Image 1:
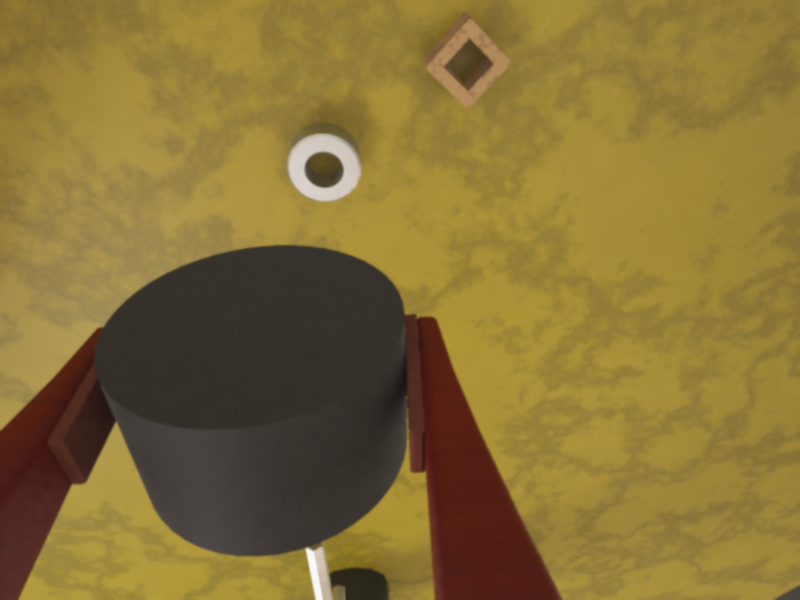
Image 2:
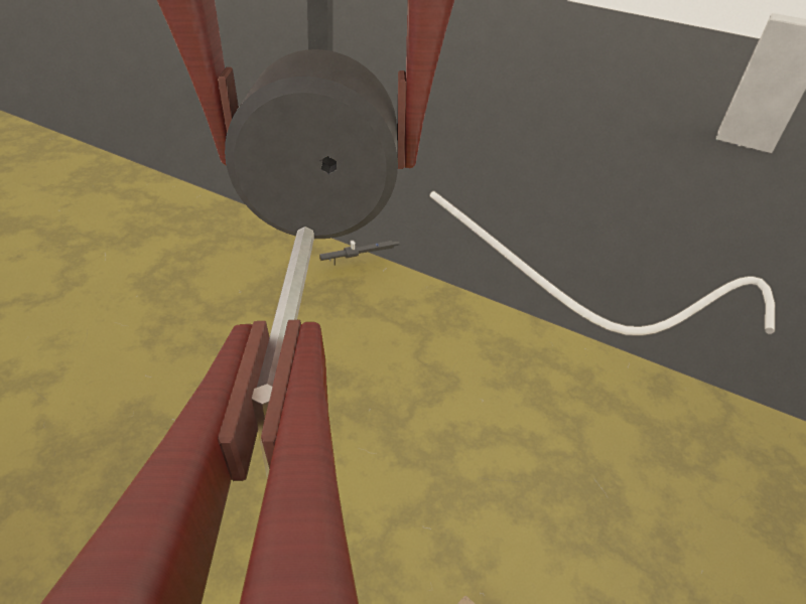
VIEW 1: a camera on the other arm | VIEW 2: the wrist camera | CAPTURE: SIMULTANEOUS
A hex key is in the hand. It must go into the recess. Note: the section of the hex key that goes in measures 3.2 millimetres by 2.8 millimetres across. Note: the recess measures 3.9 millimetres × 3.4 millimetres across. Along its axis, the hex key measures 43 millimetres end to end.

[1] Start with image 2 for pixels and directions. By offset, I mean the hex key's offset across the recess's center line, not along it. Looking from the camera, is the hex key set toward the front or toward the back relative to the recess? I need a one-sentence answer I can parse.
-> It is set toward the back.
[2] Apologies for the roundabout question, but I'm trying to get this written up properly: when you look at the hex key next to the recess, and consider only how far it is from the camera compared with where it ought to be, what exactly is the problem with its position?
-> It's too far from the camera
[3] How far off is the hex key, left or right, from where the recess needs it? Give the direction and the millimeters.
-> 1 mm left
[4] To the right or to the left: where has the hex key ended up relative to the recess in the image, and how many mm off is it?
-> To the left, 1 mm
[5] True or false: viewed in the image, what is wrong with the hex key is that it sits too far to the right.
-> False
